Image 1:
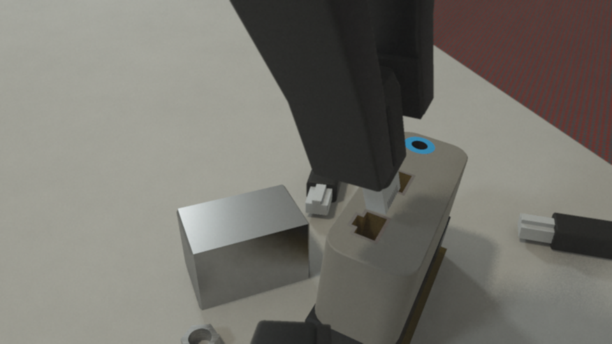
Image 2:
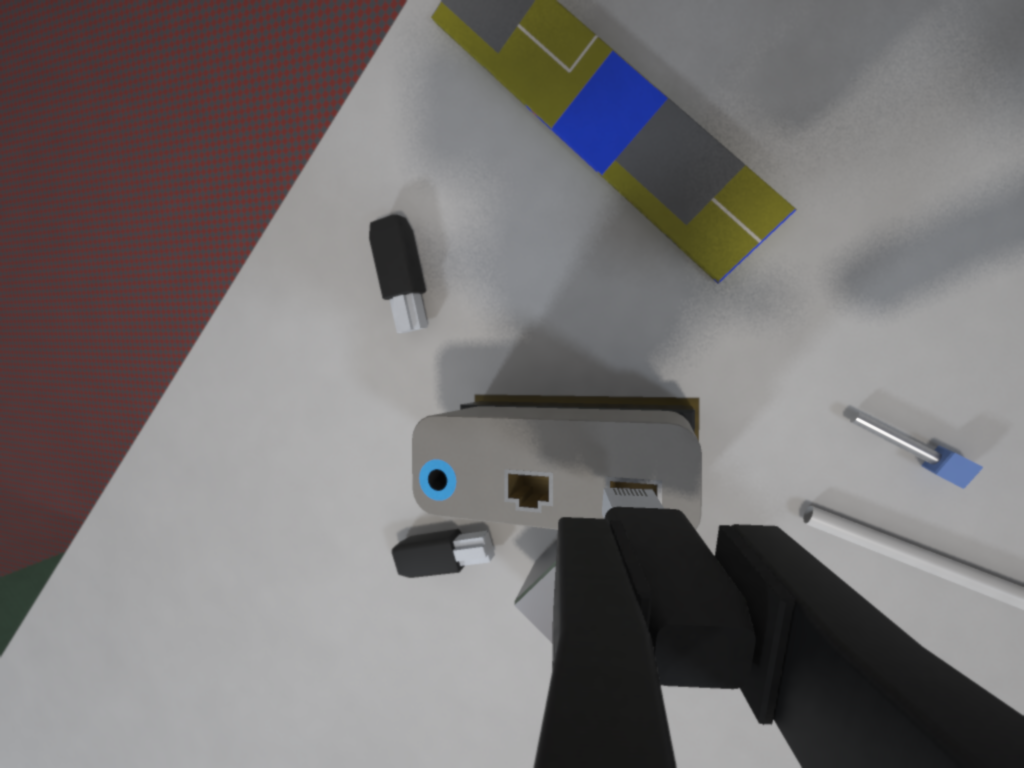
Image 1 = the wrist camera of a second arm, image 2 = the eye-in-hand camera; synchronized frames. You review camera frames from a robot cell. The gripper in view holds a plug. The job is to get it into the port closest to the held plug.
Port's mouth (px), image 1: (370, 225)
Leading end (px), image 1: (383, 198)
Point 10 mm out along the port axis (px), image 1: (375, 202)
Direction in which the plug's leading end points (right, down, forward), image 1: [0.20, 0.68, 0.71]
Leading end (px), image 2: (626, 500)
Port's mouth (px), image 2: (633, 496)
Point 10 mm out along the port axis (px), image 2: (630, 506)
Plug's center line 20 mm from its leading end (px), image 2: (649, 547)
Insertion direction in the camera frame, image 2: [0.32, -0.03, 0.95]
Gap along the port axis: 12 mm
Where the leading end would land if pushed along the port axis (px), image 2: (629, 488)
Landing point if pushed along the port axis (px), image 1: (377, 226)
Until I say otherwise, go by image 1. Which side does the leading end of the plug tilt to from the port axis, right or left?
Right
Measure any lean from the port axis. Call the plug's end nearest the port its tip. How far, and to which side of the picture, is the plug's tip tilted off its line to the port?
14° to the right
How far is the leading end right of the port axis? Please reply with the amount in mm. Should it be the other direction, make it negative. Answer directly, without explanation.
+2
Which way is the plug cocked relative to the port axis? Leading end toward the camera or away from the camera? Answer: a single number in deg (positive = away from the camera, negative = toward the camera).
+15
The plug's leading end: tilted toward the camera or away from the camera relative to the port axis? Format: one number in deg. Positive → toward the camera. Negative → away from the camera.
-15
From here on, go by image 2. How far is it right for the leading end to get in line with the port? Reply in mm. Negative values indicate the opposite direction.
+1
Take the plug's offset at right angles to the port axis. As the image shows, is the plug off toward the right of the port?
No
